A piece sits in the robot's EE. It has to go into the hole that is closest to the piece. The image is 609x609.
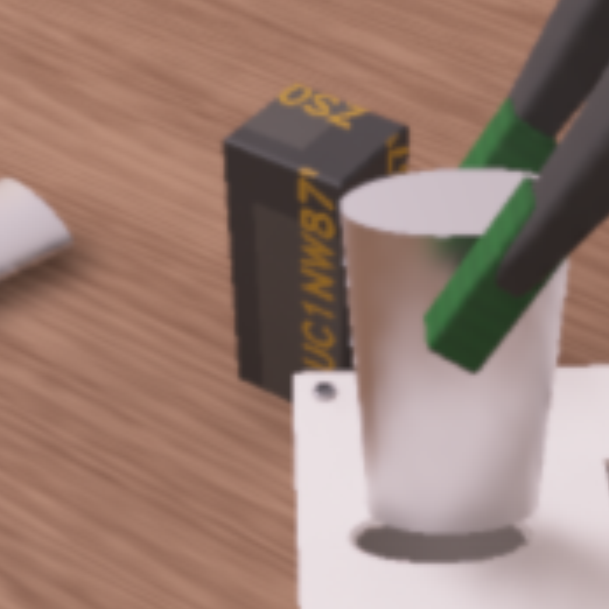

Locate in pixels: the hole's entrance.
x=440, y=535
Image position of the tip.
x=452, y=506
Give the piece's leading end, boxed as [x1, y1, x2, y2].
[369, 480, 536, 533]
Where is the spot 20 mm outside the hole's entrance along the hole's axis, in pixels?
x=447, y=448
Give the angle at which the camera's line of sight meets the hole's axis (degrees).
42 deg
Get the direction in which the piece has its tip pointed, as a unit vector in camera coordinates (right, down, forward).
[0.04, 0.45, 0.89]
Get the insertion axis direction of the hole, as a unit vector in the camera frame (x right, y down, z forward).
[-0.01, 0.65, 0.76]
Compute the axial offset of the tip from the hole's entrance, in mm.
5.7 mm
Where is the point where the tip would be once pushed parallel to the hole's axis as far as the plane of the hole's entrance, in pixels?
x=450, y=530
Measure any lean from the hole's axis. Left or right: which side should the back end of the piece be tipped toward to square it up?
Right
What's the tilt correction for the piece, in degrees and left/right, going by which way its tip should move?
2° left
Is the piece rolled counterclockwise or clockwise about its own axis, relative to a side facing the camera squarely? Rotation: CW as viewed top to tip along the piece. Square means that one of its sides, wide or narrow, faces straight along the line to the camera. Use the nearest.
Counterclockwise
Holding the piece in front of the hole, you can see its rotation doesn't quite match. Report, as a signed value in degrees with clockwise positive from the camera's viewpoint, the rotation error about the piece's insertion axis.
+3 degrees
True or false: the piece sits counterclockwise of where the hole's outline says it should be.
False.
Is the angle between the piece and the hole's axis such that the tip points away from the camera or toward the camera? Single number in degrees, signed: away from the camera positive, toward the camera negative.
14
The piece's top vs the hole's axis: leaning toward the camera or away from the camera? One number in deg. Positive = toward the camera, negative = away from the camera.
14
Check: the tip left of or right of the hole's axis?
Right
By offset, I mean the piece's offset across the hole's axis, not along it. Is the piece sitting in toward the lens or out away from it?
out
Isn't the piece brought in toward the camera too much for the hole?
No
